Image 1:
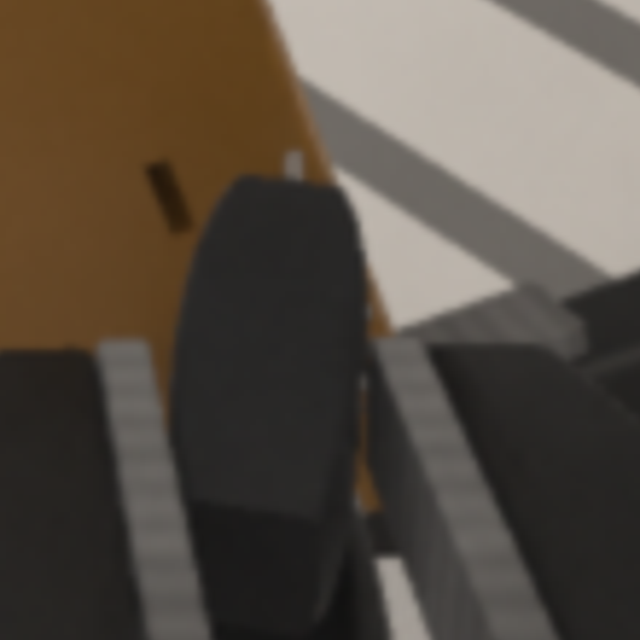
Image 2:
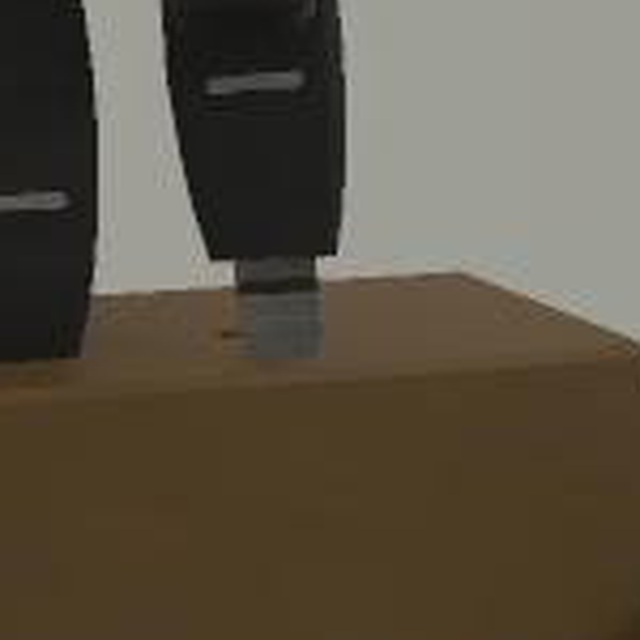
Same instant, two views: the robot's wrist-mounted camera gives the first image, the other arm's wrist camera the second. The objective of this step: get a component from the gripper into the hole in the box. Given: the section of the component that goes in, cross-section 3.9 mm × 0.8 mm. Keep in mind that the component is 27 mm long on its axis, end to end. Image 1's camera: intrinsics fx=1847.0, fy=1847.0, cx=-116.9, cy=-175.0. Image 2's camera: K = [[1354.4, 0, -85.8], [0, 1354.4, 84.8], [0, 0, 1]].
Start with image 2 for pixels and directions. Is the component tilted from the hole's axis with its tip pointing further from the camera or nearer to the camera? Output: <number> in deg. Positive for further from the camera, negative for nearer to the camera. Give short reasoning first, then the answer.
If it were straight, the component would be seen about 75° from end-on
It's seen about 87° from end-on
Its tail end leans 87 - 75 = 12° further from the camera, so its tip points nearer to the camera
Final answer: -12

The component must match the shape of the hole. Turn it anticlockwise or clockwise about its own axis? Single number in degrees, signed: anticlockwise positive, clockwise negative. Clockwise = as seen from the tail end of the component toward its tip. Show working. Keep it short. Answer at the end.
Across its tip, its midline runs from (251, 359) to (316, 356)
Matched to the hole, that would run from (252, 359) to (314, 356)
So it's rolled about 21° clockwise
Final answer: 21

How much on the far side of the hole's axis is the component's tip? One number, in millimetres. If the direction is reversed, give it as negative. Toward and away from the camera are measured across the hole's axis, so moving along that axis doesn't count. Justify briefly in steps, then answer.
Image 2: tip at (283, 357), hole at (258, 332)
Image 1: tip at (294, 177), hole at (170, 198)
Let g be the gap along the axis, d the offset away from image 2's camera, and s the offset to the right in image 2
s ≈ 1.2 mm
In image 2 it looks -1.2 mm out along the axis: 0.97 g + 0.24 d = -1.2
In image 1 it looks 6.4 mm across the axis (right is positive): -0.99 d + 0.1 s = 6.4
Solving: g = 0.3 mm, d = -6.3 mm
Final answer: -6.3

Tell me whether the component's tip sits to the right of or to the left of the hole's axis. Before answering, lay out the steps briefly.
Tip at (283, 357), hole at (258, 332)
Gap along the axis ≈ 0.3 mm
Pushed straight in, it lands at (283, 364)
Its miss has a component of 24.4 px to the right
Scale that way ≈ 20.19 px/mm
Offset = 24.4 / 20.19 = 1.2 mm
Final answer: Right

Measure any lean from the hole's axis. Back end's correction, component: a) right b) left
a

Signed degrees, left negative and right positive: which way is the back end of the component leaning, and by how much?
-3°
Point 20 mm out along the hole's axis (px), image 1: (204, 442)
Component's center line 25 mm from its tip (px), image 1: (251, 523)
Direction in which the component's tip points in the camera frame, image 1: [0.27, -0.37, 0.89]
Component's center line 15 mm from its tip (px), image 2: (255, 55)
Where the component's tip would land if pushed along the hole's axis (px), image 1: (293, 174)
